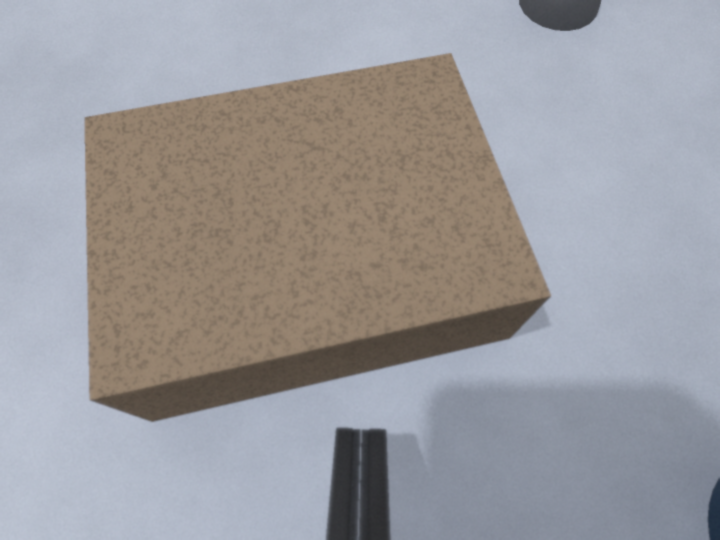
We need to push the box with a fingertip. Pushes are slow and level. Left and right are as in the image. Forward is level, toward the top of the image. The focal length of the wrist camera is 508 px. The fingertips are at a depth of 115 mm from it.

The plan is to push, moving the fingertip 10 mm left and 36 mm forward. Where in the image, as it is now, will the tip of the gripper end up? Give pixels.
(321, 295)

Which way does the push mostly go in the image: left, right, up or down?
up

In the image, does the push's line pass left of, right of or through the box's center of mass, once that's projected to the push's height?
Through it

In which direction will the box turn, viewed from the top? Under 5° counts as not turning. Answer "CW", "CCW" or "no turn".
no turn
